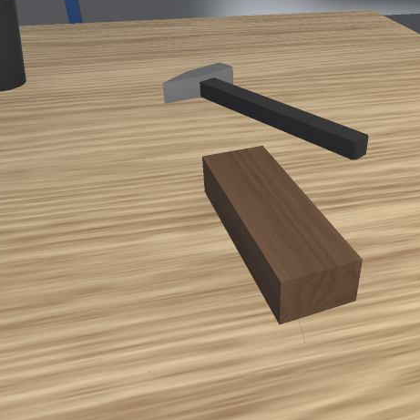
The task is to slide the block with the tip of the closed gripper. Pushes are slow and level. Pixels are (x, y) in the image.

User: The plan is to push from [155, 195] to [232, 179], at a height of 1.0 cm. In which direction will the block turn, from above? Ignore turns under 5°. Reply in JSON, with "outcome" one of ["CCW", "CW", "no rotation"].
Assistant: {"outcome": "CW"}
